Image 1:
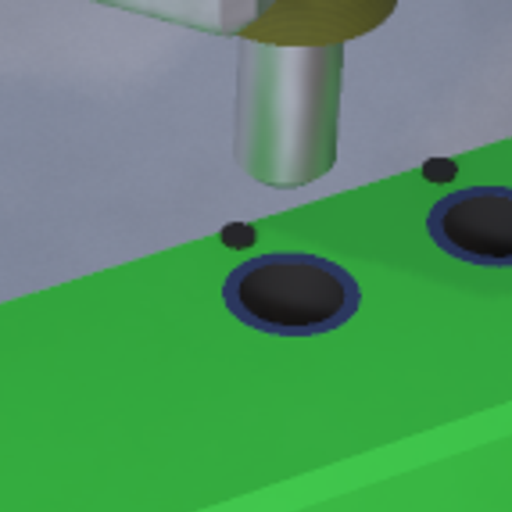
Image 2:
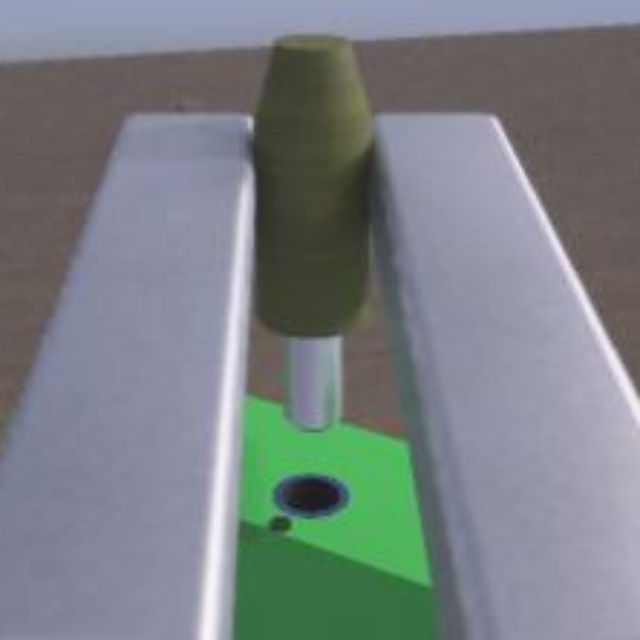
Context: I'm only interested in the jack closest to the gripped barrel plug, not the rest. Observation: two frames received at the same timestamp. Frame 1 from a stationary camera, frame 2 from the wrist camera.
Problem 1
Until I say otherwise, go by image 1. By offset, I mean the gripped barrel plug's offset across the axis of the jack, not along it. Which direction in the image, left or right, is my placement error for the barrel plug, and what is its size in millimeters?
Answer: Left, 1 mm
